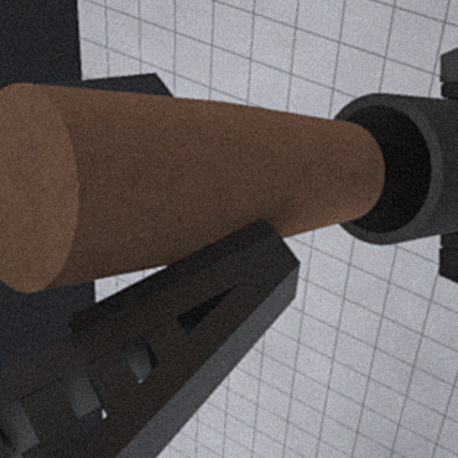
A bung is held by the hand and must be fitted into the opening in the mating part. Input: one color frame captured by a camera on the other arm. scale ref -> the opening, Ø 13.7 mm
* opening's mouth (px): (376, 169)
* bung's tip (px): (344, 171)
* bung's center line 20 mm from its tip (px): (197, 178)
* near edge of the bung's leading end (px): (384, 169)
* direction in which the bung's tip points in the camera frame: [0.59, -0.03, 0.80]
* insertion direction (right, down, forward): [0.60, -0.03, 0.80]
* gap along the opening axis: 2.0 mm
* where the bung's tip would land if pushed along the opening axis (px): (355, 170)
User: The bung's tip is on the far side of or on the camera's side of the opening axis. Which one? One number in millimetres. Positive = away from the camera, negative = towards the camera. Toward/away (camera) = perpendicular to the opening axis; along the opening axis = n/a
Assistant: 2.8
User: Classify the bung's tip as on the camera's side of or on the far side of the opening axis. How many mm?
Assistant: 2.8 mm to the far side
